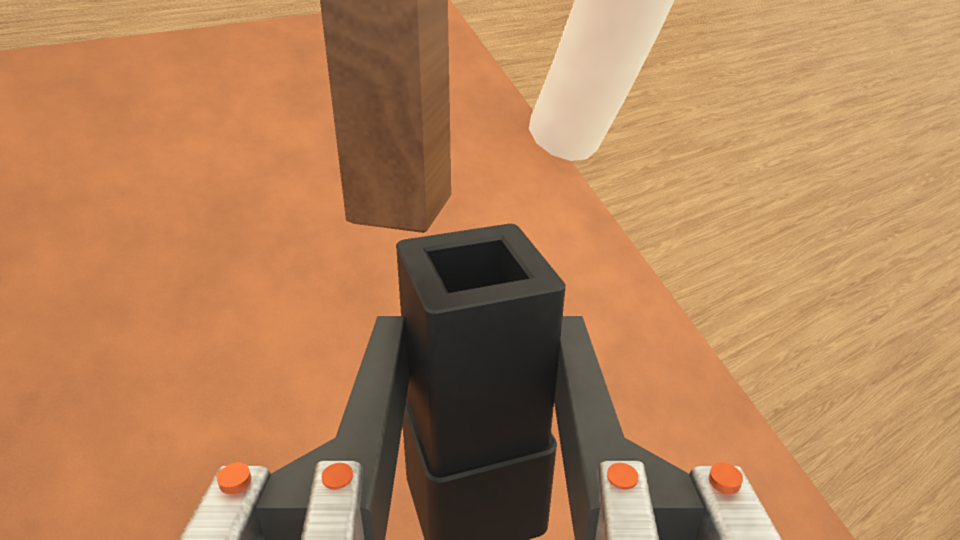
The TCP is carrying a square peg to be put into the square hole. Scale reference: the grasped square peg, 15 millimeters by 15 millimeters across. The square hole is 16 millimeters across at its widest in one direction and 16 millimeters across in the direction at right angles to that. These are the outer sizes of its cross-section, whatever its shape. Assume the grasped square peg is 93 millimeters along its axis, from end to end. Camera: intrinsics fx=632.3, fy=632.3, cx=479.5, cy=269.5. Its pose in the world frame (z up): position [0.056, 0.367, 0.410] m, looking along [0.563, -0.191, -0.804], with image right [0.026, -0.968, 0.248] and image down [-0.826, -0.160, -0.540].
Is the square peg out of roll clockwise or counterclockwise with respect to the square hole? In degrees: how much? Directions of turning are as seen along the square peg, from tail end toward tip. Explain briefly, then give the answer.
Across its tip, its midline runs from [368, 208] to [434, 216]
Matched to the square hole, that would run from [365, 217] to [435, 207]
So it's rolled about 33° clockwise
Answer: 33° clockwise
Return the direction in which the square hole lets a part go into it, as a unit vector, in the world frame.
[-0.40, -0.23, -0.89]
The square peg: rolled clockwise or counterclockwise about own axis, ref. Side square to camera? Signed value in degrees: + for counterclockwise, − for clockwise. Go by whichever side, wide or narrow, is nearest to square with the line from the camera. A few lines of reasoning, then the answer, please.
Across its tip, its midline runs from [368, 208] to [434, 216]
Square to the camera, that would run from [365, 214] to [436, 210]
So it's rolled about 22° clockwise
Answer: -22
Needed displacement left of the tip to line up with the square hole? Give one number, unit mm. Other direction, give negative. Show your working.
Tip at [401, 212], square hole at [476, 262]
Gap along the axis ≈ 11.1 mm
Pushed straight in, it lands at [404, 263]
Its miss has a component of 72.5 px left
Scale that way ≈ 5.16 px/mm
Offset = 72.5 / 5.16 = 14.1 mm
Answer: -14.1
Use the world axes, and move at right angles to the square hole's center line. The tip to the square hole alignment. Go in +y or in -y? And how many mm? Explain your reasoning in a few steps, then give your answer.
Move right ≈ 14.1 mm, along [0.08, -0.97, 0.21]
Move away from the camera ≈ -0.3 mm, along [0.91, -0.01, -0.41]
y: 14.1 × -0.97 + -0.3 × -0.01 = -13.7 mm
Answer: 13.7 mm -y
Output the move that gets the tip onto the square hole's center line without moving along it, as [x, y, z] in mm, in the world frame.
[0.9, -13.7, 3.1]
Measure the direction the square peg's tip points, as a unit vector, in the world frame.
[-0.40, -0.23, -0.89]
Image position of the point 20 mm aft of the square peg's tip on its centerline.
[394, 105]
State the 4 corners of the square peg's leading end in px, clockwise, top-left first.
[381, 193], [445, 201], [423, 232], [353, 223]
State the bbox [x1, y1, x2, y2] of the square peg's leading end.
[353, 193, 445, 232]
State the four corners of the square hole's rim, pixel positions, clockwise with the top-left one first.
[426, 248], [501, 236], [530, 276], [448, 291]
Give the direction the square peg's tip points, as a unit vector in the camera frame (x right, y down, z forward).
[-0.01, 0.85, 0.53]
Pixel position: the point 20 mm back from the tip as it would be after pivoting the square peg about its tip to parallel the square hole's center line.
[394, 105]
